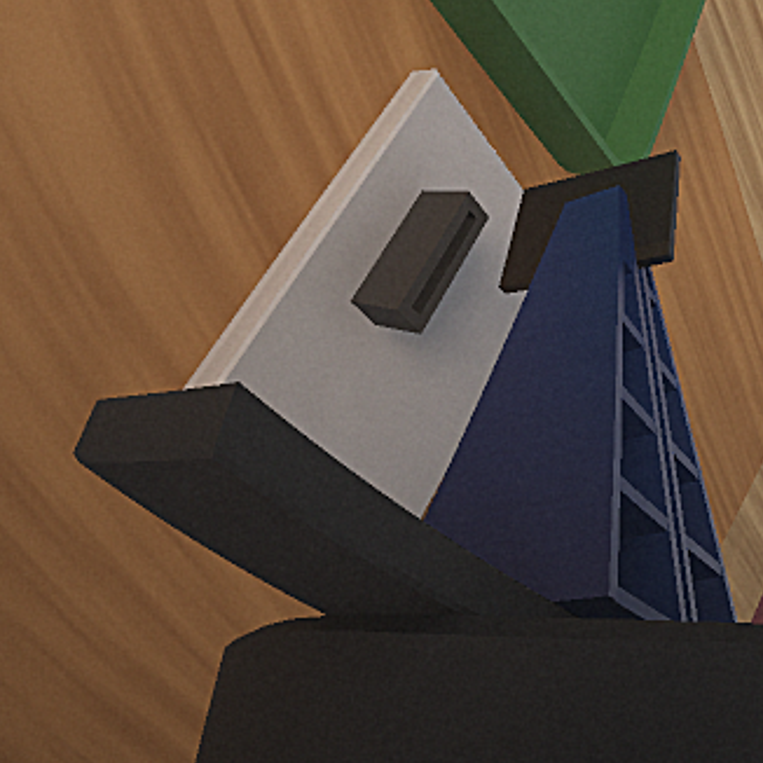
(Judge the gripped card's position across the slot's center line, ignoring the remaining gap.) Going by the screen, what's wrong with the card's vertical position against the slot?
It's high
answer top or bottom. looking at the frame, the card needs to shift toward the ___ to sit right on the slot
bottom
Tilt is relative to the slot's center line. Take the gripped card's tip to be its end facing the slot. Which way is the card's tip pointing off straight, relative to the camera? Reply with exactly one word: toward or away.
toward
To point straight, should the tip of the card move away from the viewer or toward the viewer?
away
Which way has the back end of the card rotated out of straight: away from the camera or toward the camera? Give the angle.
Away from the camera, 9°
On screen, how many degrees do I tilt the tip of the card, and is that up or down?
13°, up
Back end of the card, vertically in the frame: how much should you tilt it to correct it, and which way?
13°, down
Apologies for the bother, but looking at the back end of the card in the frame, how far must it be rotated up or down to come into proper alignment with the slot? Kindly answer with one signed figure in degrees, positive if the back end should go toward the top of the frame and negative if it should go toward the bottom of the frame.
-13°
